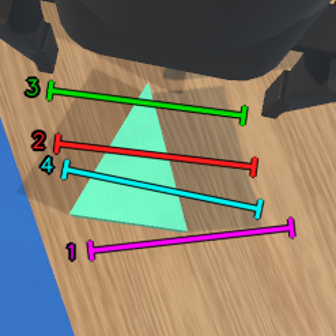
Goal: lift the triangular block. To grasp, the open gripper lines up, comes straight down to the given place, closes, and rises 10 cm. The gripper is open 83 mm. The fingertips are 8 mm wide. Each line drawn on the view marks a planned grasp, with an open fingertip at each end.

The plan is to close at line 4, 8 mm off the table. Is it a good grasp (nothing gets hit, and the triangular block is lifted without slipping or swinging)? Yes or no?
Yes
